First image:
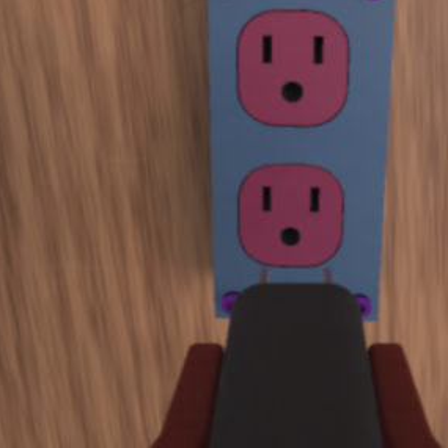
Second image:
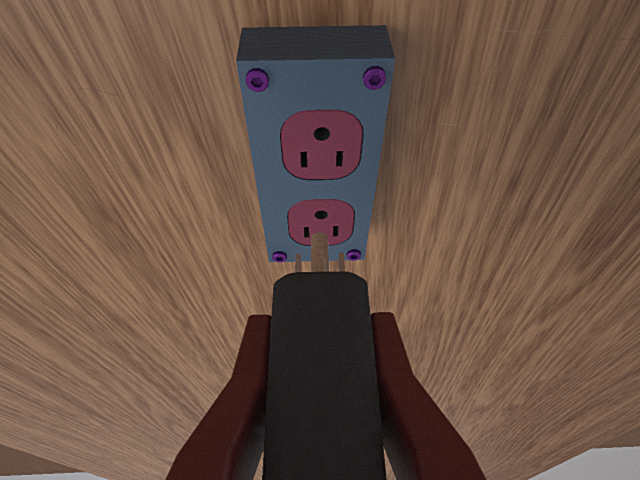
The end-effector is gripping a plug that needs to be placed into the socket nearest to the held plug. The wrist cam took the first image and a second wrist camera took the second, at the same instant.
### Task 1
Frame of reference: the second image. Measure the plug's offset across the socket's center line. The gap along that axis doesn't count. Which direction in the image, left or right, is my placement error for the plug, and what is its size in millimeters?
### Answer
Left, 2.2 mm
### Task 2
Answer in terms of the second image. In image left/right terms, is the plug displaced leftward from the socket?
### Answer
Yes
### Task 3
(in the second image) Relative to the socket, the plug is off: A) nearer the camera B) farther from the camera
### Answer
B
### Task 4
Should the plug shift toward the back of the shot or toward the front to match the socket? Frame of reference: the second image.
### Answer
Toward the front
